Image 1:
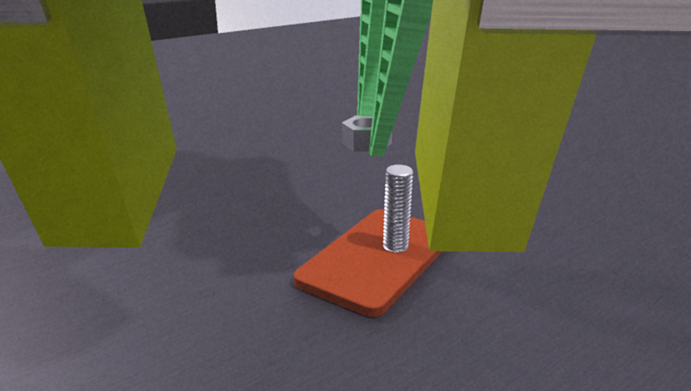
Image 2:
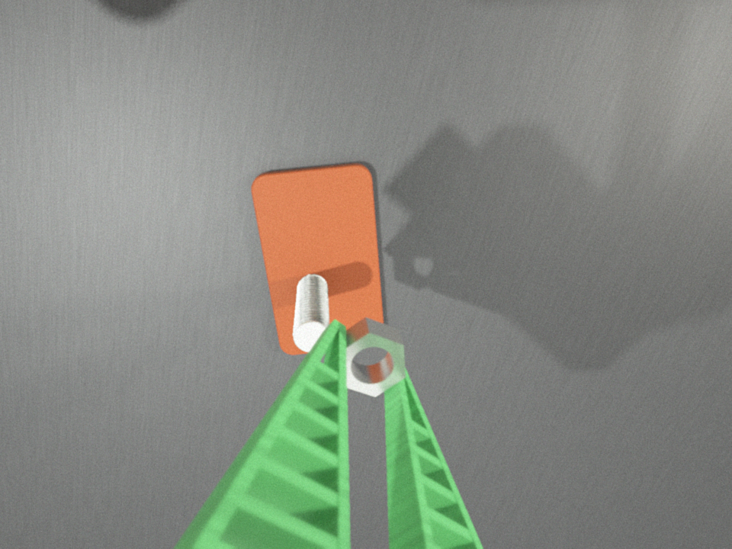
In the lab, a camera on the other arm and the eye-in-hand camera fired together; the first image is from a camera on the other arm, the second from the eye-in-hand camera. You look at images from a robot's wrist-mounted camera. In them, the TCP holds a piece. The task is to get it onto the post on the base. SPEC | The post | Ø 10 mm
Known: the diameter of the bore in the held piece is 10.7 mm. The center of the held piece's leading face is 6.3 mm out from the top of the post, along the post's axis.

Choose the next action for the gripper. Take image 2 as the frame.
Move the piece 14.9 mm left and 0.8 mm towards the camera. Then guide it straight on.
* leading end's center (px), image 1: [367, 144]
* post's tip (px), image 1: [399, 169]
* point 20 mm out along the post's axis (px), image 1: [402, 116]
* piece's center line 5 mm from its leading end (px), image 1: [367, 131]
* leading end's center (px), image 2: [368, 347]
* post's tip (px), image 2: [311, 337]
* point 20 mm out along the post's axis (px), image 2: [310, 382]
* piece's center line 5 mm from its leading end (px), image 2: [370, 358]
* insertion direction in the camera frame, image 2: [-0.09, -0.39, 0.92]
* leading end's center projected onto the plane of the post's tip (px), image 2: [366, 335]
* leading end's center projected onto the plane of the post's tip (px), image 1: [366, 159]
